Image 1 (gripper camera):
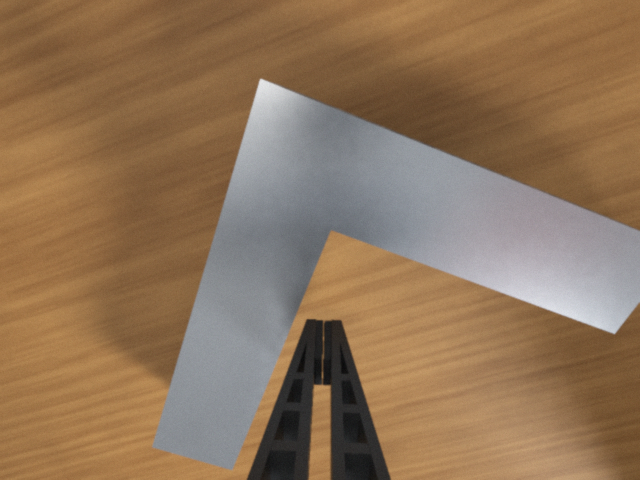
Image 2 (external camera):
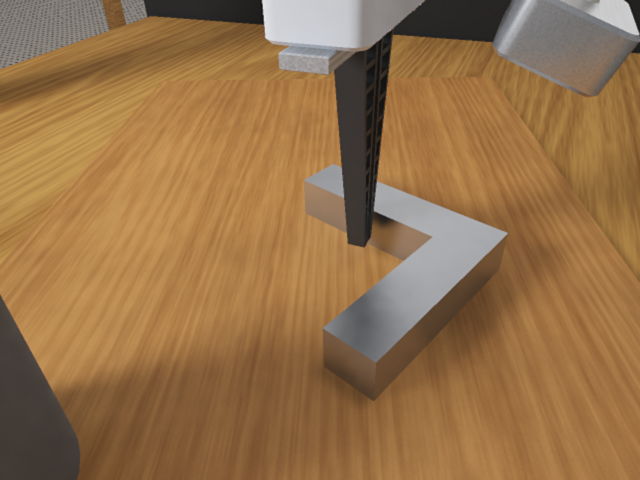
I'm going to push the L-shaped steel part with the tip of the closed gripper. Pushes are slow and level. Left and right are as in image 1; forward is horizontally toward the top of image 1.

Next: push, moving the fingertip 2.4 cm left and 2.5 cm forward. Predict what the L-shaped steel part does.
It slides, and turns clockwise by about 20° (seen from above).

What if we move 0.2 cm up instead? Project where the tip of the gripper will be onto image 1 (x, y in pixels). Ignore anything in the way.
(325, 335)
